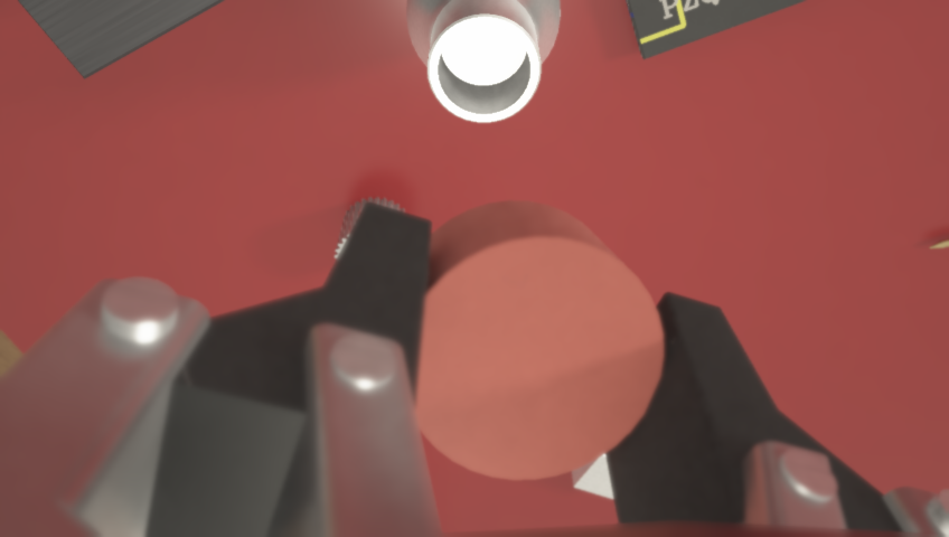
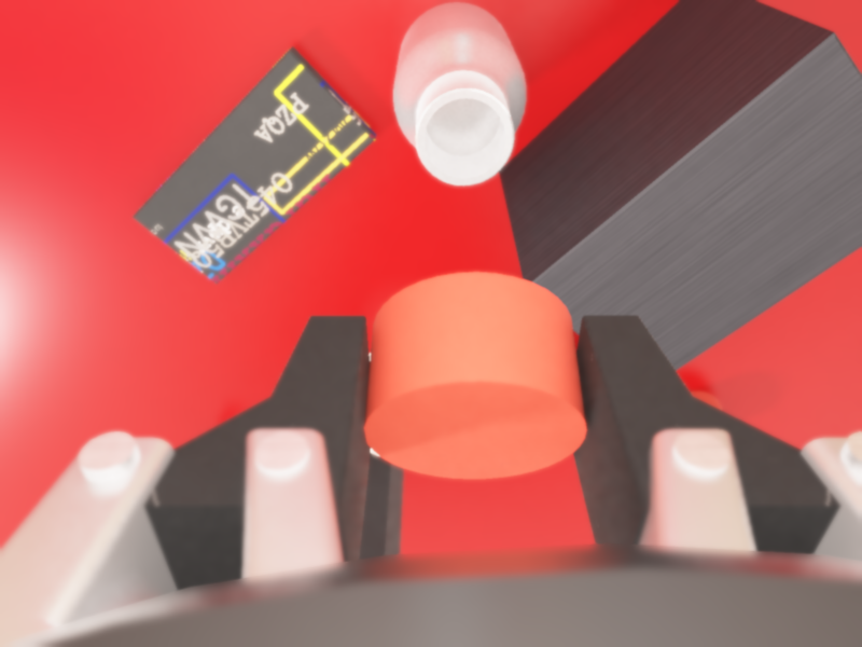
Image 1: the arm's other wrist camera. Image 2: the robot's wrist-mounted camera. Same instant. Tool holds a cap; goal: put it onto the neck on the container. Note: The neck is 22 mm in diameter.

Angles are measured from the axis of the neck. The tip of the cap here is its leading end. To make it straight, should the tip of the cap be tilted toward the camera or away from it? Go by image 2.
The tip should be tilted 19° away from the camera.
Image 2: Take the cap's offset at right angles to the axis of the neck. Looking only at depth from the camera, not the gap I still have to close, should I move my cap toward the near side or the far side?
Toward the near side.
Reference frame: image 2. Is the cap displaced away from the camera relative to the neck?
Yes
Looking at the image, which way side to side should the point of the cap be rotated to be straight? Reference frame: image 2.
Left
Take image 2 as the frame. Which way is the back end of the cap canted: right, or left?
It's canted left.
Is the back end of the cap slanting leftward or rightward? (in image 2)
It slants leftward.
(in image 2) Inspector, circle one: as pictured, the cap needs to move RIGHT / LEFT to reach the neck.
Right
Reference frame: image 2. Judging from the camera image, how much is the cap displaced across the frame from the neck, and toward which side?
2.3 mm toward the left
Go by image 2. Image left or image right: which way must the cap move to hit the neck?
Image right
